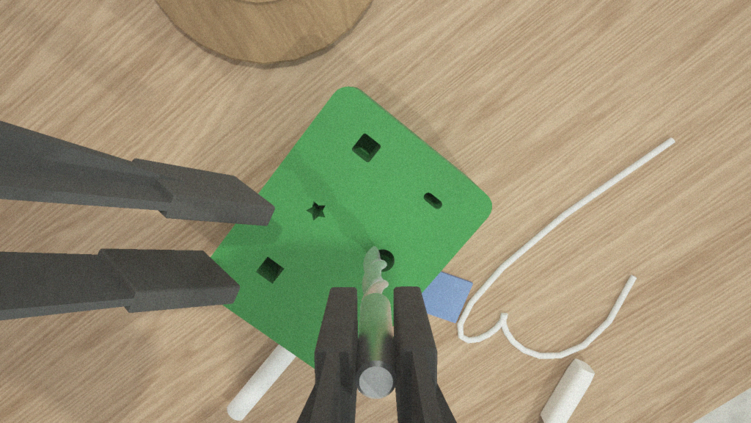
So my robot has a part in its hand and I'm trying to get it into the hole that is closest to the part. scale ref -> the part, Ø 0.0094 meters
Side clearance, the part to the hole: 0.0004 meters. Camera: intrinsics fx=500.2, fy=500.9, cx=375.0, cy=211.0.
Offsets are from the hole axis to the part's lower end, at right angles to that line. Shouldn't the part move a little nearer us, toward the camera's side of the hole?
No
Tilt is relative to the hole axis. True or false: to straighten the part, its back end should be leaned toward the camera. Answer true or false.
false
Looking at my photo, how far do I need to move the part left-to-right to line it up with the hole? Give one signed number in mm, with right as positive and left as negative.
+3.2 mm
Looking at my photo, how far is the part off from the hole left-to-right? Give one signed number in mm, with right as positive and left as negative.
-3.2 mm
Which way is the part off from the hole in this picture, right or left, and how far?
Left, 3.2 mm
